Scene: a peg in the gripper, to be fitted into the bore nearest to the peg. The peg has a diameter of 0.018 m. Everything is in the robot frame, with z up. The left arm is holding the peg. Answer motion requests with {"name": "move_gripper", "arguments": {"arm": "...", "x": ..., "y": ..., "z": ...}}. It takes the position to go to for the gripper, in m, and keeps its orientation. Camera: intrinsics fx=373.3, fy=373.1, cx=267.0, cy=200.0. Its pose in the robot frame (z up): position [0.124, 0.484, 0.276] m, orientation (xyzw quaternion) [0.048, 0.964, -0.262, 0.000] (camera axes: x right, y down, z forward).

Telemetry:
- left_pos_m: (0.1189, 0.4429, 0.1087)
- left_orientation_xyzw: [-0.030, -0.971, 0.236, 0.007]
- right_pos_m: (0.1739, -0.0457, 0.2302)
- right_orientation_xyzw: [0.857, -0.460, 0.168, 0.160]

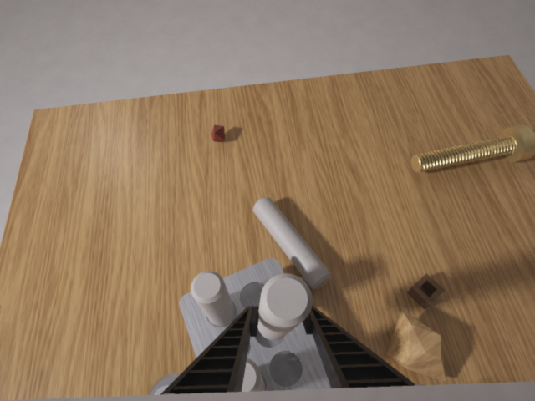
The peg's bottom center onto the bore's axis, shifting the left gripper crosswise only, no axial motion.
{"name": "move_gripper", "arguments": {"arm": "left", "x": 0.1216, "y": 0.4390, "z": 0.1087}}

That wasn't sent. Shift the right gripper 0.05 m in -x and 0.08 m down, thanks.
{"name": "move_gripper", "arguments": {"arm": "right", "x": 0.1239, "y": -0.0457, "z": 0.1502}}
